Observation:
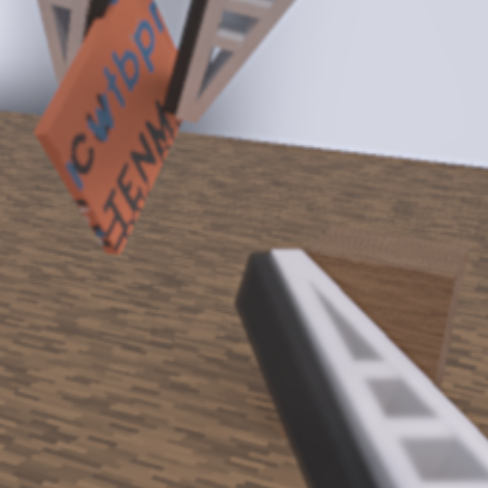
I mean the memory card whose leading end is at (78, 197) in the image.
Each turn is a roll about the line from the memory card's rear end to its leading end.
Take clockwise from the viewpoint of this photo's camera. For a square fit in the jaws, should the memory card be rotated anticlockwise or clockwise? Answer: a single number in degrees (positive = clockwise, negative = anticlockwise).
30.9

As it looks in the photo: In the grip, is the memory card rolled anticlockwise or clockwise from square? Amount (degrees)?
30.9° anticlockwise

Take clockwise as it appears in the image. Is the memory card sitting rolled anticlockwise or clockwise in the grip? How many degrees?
30.9° anticlockwise

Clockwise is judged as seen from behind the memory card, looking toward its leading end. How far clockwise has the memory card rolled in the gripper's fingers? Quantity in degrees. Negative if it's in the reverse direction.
30.9
